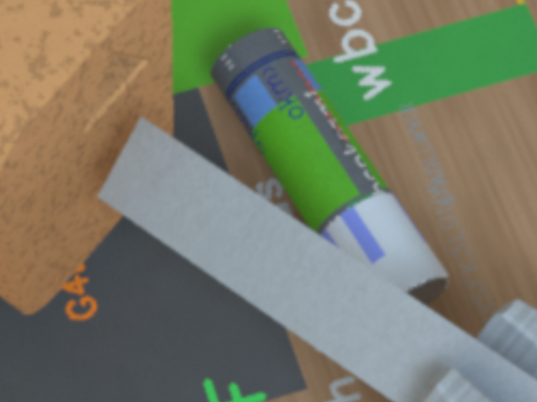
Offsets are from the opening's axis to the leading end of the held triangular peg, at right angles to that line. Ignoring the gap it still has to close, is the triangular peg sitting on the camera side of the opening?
No

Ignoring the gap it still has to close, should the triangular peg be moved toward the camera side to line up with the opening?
Yes

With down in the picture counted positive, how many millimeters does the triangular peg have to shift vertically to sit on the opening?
-9.3 mm

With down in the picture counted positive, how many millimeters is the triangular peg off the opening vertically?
9.3 mm

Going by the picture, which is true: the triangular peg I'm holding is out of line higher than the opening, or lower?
lower
